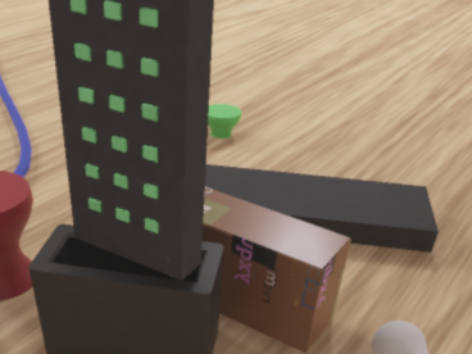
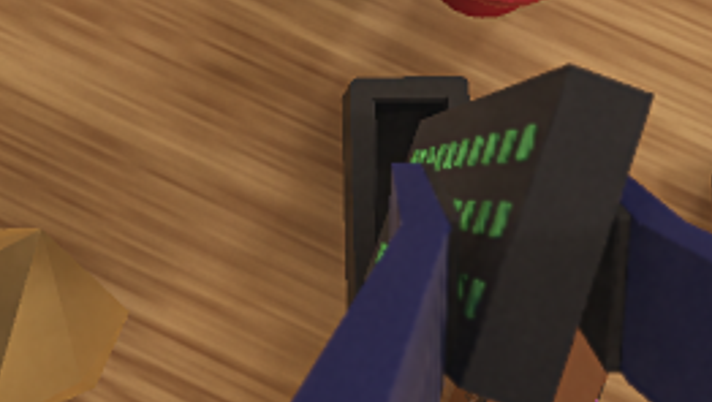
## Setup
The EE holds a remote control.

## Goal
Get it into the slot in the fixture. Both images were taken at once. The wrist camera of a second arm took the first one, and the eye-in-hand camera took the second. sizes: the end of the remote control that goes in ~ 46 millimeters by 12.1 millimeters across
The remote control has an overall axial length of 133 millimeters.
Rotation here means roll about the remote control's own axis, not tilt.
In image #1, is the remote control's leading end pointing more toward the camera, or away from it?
Away
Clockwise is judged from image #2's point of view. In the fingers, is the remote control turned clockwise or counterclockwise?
Clockwise
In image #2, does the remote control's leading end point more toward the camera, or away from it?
Away
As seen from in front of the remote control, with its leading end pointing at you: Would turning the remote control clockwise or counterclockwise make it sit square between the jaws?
Clockwise
